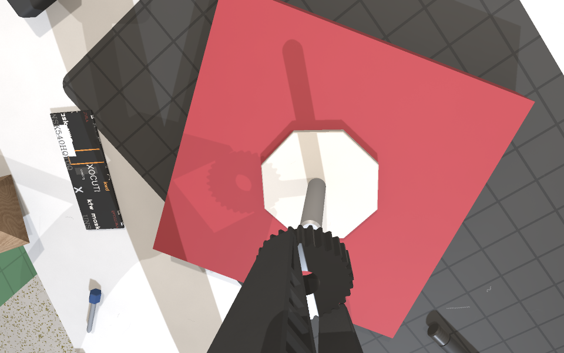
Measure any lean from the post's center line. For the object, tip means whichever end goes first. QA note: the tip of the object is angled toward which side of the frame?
Left

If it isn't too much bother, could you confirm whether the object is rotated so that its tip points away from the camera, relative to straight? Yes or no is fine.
No

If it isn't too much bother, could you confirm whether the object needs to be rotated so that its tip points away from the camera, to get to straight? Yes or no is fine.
Yes

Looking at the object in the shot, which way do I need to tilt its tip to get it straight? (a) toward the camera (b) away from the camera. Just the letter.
b

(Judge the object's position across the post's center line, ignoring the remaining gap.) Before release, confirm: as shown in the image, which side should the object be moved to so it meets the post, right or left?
Right

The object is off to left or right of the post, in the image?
Left

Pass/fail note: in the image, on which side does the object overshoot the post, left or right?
Left

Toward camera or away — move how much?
5.7 mm away from the camera.

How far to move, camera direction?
5.7 mm away from the camera.
